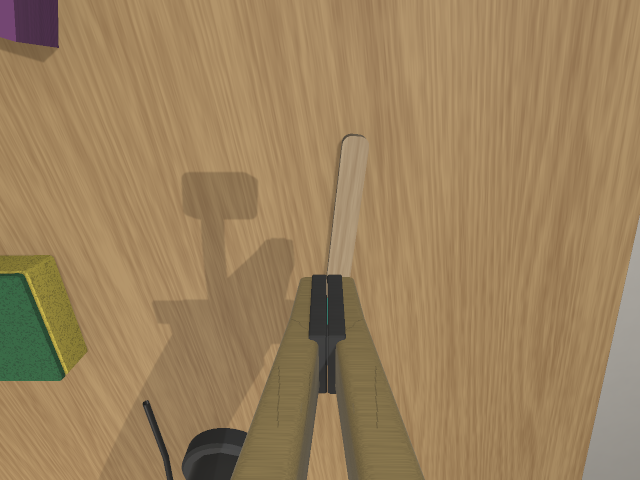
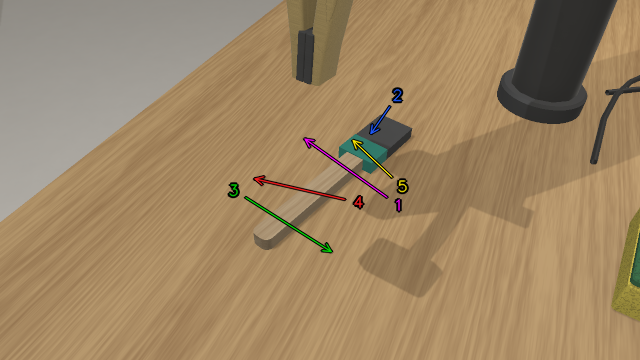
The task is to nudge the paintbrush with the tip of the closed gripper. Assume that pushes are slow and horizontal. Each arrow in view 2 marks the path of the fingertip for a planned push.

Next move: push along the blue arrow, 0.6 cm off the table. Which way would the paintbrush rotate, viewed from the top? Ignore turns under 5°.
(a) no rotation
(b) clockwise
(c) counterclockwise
a
